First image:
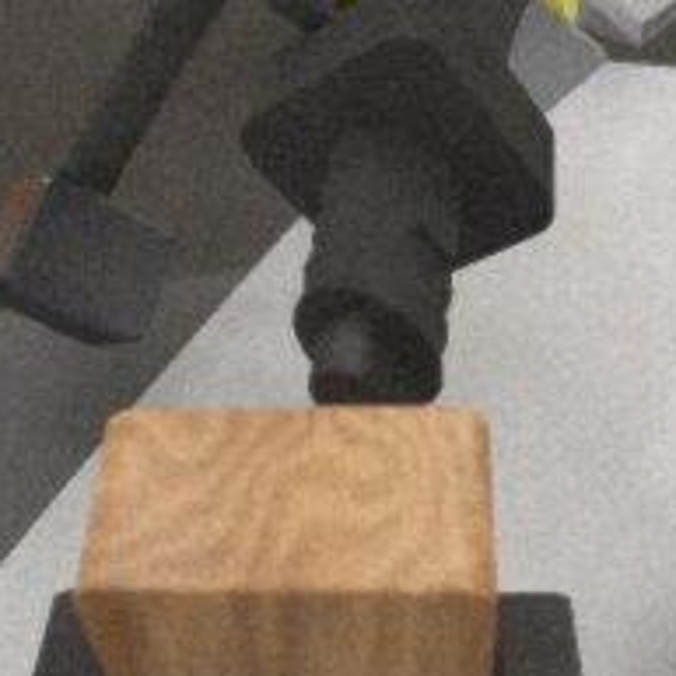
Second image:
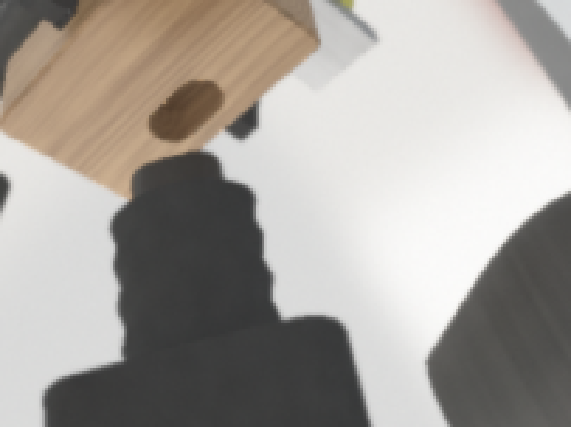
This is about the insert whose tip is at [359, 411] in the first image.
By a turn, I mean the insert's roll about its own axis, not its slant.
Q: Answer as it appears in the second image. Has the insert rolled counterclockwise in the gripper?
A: Yes

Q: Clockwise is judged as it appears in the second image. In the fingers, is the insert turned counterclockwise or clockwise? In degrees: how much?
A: 9 degrees counterclockwise
